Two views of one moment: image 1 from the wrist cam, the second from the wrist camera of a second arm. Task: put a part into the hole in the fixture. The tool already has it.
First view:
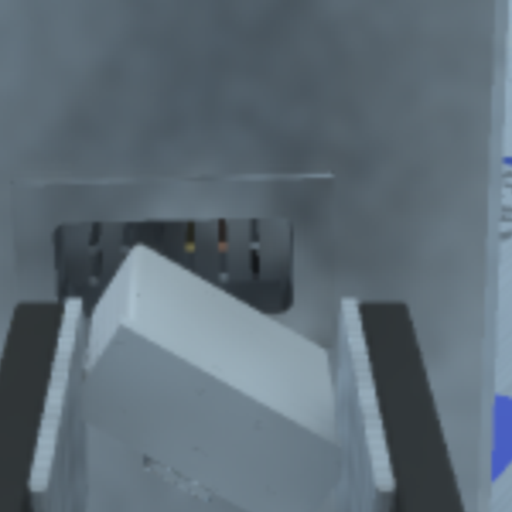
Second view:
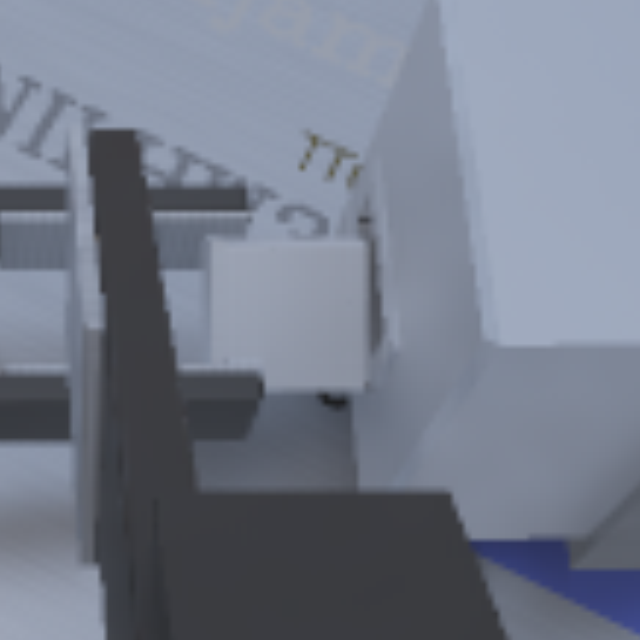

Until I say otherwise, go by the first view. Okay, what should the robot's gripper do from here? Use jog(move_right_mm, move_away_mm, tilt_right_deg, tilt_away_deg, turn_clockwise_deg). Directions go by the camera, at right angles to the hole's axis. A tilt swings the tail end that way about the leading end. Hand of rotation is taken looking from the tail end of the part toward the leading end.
jog(-3.5, -6.2, 0, 0, -33)
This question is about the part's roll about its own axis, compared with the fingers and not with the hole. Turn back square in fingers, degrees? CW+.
-32°
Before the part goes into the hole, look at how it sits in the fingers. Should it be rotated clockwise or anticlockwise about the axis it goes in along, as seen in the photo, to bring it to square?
It should be rotated anticlockwise.
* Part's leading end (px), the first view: (211, 333)
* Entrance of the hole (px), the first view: (174, 268)
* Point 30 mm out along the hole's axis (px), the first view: (167, 398)
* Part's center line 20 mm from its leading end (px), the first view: (211, 423)
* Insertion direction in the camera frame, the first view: [0.00, -0.40, 0.92]
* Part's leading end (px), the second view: (362, 313)
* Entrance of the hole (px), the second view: (370, 274)
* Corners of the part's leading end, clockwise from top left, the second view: (357, 236), (369, 244), (367, 391), (355, 379)
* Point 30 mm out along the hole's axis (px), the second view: (156, 275)
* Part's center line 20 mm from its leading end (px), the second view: (222, 315)
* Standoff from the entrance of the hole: 0.2 mm
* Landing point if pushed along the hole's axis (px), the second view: (364, 313)
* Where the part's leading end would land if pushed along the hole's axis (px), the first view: (211, 332)
